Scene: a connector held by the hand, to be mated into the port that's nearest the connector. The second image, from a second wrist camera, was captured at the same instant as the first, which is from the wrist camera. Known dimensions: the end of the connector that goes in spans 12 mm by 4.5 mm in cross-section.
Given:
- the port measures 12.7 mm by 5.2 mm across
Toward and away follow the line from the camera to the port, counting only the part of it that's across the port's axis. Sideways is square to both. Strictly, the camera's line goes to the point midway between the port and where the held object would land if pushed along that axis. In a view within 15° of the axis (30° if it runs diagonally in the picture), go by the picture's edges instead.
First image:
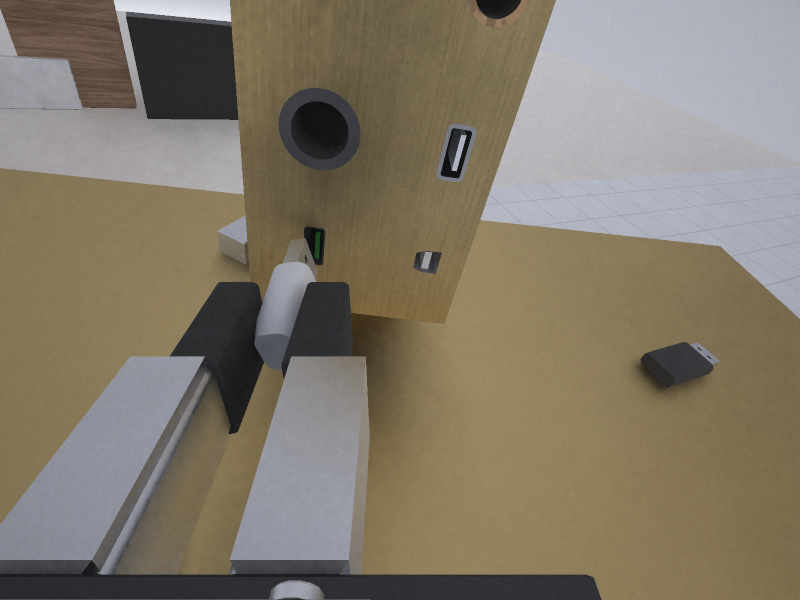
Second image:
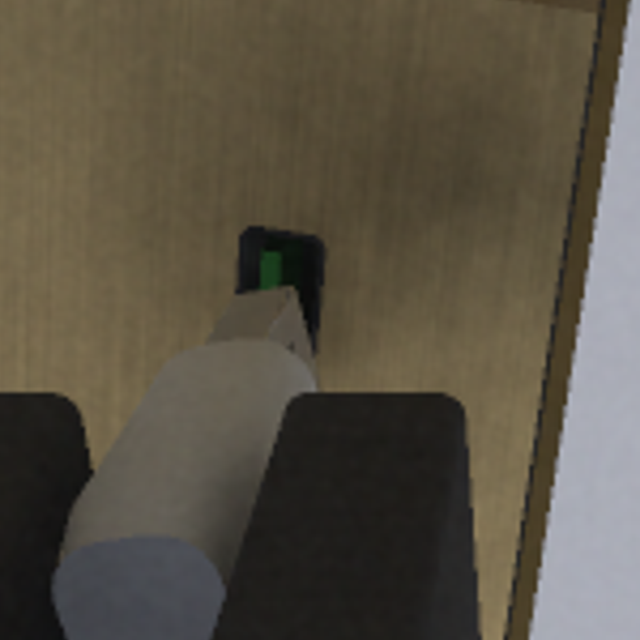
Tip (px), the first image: [304, 255]
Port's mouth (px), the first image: [314, 246]
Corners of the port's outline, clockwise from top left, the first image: [305, 227], [323, 230], [321, 264], [304, 262]
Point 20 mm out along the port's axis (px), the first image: [303, 289]
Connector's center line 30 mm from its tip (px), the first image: [284, 330]
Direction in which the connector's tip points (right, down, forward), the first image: [0.00, -0.67, 0.74]
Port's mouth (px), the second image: [276, 319]
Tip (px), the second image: [285, 369]
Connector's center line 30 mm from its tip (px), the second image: [186, 574]
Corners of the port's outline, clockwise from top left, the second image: [247, 231], [320, 242], [305, 404], [235, 393]
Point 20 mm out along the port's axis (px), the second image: [217, 431]
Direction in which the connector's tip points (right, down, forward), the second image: [0.00, -0.43, 0.90]
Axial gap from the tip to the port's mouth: 6.5 mm
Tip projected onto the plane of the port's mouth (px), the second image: [302, 336]
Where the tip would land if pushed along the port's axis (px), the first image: [307, 243]
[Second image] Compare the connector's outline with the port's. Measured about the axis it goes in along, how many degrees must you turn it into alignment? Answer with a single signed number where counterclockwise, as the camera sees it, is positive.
-19.4 degrees
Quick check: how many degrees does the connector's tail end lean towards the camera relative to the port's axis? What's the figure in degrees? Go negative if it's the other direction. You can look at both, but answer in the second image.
0.0
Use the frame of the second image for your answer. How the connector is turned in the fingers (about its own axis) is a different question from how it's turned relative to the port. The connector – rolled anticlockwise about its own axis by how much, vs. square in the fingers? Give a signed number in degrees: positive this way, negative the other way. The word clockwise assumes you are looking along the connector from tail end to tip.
9.9
